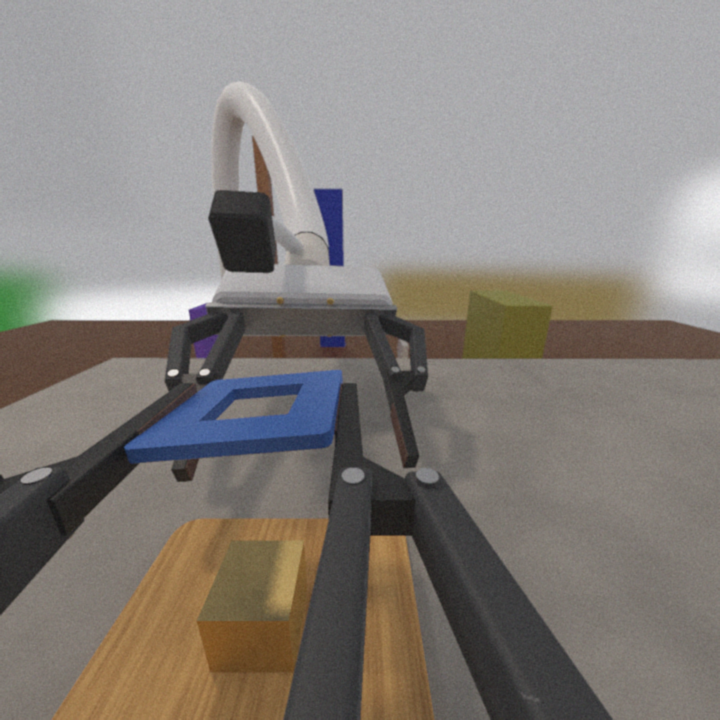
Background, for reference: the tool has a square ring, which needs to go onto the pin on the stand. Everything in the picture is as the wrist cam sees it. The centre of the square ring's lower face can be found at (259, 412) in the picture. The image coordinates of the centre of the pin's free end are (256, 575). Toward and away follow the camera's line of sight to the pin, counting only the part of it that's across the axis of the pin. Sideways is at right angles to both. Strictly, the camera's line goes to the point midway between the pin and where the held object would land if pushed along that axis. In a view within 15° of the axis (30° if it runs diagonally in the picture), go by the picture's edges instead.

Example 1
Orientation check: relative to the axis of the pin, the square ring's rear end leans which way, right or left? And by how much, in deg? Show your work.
Leading end at (259, 412)
10 mm back along its center line: (253, 383)
If it were straight, that would be at (256, 384)
The difference has a component of 1.9 px left
At about 3.29 px/mm, that's 1.9 / 3.29 = 0.6 mm
Its rear end leans asin(0.6 / 10) = 3° that way, so its leading end points right
Answer: left, 3°
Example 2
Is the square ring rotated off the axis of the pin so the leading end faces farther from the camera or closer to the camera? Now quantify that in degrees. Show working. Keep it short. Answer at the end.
If it were straight, the square ring would be seen about 62° from end-on
It's seen about 68° from end-on
Its rear end leans 68 - 62 = 6° farther from the camera, so its leading end points closer to the camera
Answer: closer, 6°
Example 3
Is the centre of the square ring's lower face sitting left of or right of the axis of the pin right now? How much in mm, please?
right, 7.4 mm
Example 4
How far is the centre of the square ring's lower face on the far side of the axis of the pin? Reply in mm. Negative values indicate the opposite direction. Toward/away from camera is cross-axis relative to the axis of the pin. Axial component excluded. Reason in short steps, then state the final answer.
Leading end at (259, 412), pin at (256, 575)
Gap along the axis ≈ 44.0 mm
Pushed straight on, it lands at (271, 515)
Its miss has a component of 53.2 px farther from the camera
Scale that way ≈ 2.4 px/mm
Offset = 53.2 / 2.4 = 22.2 mm
Answer: +22.2
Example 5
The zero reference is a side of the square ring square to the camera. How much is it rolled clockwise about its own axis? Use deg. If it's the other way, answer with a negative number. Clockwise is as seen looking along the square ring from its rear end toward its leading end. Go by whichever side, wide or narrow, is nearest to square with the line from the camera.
+21
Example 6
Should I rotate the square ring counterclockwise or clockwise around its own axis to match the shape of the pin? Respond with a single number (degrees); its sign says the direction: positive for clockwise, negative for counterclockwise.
0
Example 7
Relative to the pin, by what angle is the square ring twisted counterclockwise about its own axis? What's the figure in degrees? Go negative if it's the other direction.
0
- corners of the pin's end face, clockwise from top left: (231, 540), (303, 540), (288, 620), (196, 620)
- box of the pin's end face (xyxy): [196, 540, 303, 620]
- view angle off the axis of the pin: 39°
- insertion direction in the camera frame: [0.00, 0.94, 0.34]
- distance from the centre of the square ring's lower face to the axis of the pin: 23.3 mm
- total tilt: 7°
